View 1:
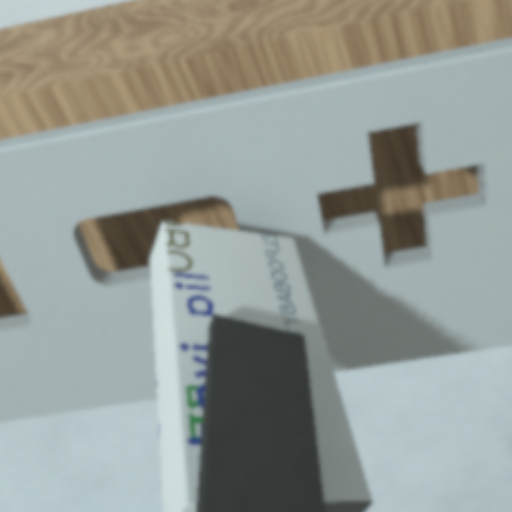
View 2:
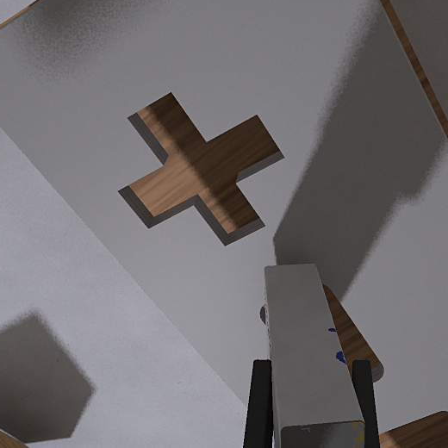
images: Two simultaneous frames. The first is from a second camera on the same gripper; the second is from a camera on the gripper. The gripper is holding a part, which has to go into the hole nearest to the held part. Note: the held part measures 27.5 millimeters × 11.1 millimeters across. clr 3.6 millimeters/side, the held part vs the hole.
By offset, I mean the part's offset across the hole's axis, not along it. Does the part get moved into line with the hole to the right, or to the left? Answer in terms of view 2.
right
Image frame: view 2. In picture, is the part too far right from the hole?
No
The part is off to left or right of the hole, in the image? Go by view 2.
Left
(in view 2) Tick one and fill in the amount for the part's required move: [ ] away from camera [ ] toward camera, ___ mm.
Away from camera, 12.1 mm
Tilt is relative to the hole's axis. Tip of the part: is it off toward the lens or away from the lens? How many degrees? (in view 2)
Away from the lens, 11°
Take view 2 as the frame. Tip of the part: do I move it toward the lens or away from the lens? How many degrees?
Toward the lens, 11°
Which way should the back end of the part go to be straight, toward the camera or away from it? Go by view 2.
Away from the camera, by 11°.
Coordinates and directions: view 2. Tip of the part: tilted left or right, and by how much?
Left by 7°
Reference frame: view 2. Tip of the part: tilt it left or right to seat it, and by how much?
Right by 7°
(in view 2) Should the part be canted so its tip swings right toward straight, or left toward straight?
Right
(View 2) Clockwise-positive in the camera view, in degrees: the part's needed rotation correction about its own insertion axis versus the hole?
-30°
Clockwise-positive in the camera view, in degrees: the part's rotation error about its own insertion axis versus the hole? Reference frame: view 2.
30°
